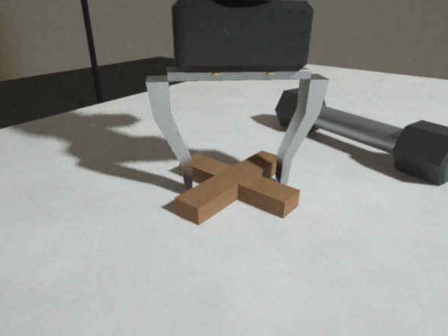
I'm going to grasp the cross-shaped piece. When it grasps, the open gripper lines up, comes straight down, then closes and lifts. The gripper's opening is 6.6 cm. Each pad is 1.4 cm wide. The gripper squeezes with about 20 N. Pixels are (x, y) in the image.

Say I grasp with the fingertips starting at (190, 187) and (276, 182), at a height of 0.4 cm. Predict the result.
It's held firmly, and lifts cleanly.
